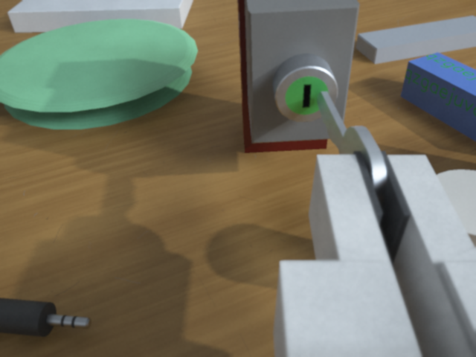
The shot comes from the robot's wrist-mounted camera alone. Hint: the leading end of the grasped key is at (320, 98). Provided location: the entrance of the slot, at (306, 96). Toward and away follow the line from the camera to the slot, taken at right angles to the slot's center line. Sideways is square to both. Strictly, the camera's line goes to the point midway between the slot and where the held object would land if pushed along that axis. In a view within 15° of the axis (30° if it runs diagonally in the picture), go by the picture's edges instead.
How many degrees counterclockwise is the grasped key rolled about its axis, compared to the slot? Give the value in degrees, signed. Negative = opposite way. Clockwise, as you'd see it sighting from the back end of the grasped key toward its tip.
-2

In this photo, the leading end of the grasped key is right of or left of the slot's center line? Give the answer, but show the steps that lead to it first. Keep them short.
Tip at (320, 98), slot at (306, 96)
Gap along the axis ≈ 1.2 mm
Pushed straight in, it lands at (319, 96)
Its miss has a component of 12.1 px right
Scale that way ≈ 3.14 px/mm
Offset = 12.1 / 3.14 = 3.9 mm
Final answer: Right

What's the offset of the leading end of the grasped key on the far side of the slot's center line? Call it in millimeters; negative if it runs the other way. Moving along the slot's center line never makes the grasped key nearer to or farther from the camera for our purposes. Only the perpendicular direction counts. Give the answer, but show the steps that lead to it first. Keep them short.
Tip at (320, 98), slot at (306, 96)
Gap along the axis ≈ 1.2 mm
Pushed straight in, it lands at (319, 96)
Its miss has a component of 4.3 px away from the camera
Scale that way ≈ 2.64 px/mm
Offset = 4.3 / 2.64 = 1.6 mm
Final answer: +1.6

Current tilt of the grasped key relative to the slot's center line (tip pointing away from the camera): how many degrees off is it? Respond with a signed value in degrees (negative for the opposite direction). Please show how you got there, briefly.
Tip at (320, 98)
20 mm back along its center line: (336, 132)
If it were straight, that would be at (332, 132)
The difference has a component of 1.5 px away from the camera
At about 2.77 px/mm, that's 1.5 / 2.77 = 0.5 mm
Its back end leans asin(0.5 / 20) = 1° that way, so its tip points towards the camera
Final answer: -1

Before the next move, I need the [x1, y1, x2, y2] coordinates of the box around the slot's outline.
[302, 84, 311, 107]

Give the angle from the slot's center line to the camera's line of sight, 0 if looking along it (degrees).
31

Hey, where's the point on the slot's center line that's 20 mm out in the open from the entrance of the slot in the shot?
(317, 130)

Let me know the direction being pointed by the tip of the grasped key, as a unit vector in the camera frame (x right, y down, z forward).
[-0.10, -0.65, 0.76]

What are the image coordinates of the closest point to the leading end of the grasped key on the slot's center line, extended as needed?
(307, 98)
